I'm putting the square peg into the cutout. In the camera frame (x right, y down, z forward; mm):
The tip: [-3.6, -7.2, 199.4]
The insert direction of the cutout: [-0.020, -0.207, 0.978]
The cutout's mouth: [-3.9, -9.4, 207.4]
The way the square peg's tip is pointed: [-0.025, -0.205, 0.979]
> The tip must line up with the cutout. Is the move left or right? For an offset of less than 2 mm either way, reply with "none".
none

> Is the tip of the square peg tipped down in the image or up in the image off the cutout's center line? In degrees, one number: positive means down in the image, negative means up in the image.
0

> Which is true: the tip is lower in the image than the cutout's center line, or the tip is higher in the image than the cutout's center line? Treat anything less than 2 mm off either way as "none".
none

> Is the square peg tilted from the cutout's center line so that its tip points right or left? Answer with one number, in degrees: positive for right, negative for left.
0
